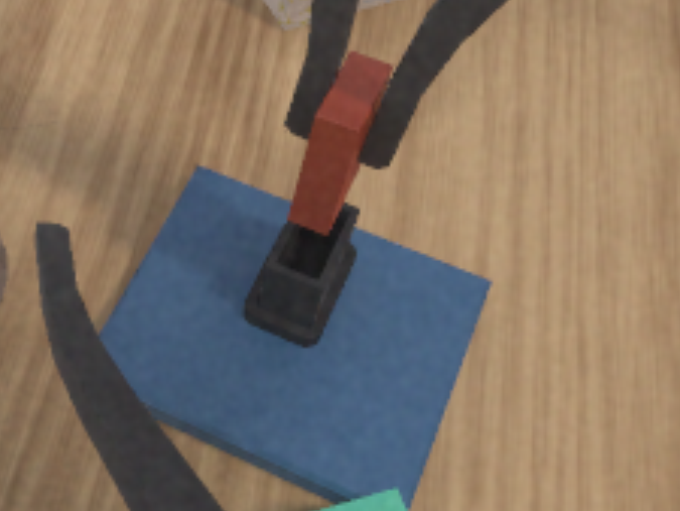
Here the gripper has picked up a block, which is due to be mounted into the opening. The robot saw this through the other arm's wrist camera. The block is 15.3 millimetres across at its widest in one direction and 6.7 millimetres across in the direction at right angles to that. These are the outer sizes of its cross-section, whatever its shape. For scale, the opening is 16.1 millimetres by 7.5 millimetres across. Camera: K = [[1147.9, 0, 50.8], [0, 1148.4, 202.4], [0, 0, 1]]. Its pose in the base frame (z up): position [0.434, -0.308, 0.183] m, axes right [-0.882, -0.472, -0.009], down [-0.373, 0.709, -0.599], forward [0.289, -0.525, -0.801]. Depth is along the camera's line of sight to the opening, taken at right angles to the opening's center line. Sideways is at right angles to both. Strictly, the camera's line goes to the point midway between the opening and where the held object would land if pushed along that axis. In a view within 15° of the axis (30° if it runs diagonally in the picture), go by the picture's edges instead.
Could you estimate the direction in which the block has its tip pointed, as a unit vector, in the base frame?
[0.00, 0.04, -1.00]
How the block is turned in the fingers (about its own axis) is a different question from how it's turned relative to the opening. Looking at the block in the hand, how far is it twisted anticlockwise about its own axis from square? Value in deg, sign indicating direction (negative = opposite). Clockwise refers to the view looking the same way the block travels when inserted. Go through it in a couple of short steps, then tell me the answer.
Across its tip, its midline runs from (303, 188) to (343, 203)
Square in the fingers, that would run from (303, 188) to (343, 203)
So it's rolled about 0°
Answer: 0
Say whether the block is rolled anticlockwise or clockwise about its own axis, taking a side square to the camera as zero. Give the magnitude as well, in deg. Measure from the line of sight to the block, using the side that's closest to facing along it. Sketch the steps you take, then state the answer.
Across its tip, its midline runs from (303, 188) to (343, 203)
Square to the camera, that would run from (302, 190) to (343, 201)
So it's rolled about 7° clockwise
Answer: Clockwise, 7°
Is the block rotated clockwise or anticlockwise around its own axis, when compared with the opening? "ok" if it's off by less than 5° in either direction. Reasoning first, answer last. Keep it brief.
Across its tip, its midline runs from (303, 188) to (343, 203)
Matched to the opening, that would run from (303, 188) to (343, 203)
So it's rolled about 0°
Answer: ok
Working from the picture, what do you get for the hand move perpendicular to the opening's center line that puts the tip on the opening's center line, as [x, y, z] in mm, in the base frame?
[-0.5, 0.0, 0.0]
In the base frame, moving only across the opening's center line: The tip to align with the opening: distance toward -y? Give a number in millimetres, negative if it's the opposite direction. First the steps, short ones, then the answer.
Move to the right ≈ 0.5 mm, along [-0.99, -0.13, 0.00]
Move further from the camera ≈ -0.1 mm, along [0.13, -0.99, 0.00]
y: 0.5 × -0.13 + -0.1 × -0.99 = 0.0 mm
Answer: 0.0
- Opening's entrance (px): (314, 236)
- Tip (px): (323, 196)
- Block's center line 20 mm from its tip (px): (348, 111)
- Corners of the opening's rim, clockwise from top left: (309, 195), (350, 211), (318, 280), (275, 263)
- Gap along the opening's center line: 11.2 mm
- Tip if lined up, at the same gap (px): (326, 197)
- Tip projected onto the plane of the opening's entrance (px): (311, 235)
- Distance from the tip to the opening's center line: 0.5 mm
